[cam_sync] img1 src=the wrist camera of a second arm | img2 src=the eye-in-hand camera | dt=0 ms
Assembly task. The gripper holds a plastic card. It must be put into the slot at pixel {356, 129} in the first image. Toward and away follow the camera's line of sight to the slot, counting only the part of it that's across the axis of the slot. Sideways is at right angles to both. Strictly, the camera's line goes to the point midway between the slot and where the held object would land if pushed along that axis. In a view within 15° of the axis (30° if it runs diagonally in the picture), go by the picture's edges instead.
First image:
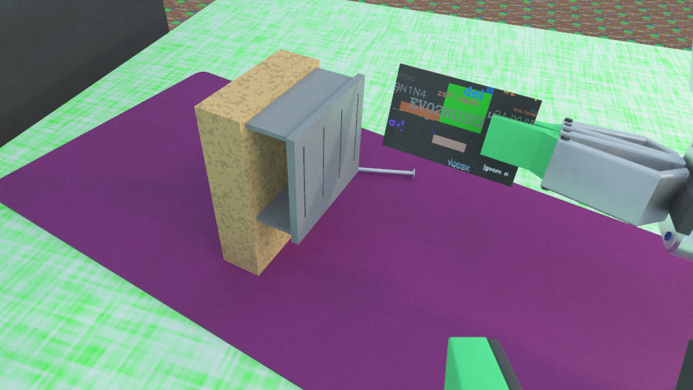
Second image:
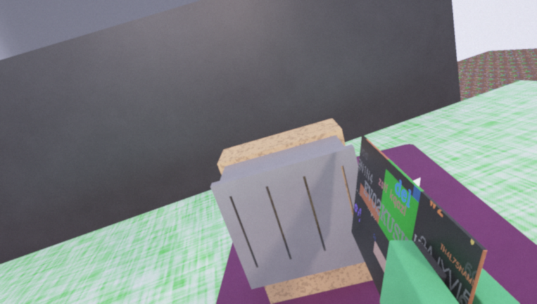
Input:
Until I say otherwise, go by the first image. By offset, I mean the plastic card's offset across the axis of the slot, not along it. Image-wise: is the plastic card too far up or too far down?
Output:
Too far up

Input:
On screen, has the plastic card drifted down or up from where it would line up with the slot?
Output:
Up

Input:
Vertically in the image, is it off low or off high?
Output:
High

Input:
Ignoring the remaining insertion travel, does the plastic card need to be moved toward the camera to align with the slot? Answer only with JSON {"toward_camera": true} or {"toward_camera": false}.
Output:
{"toward_camera": false}
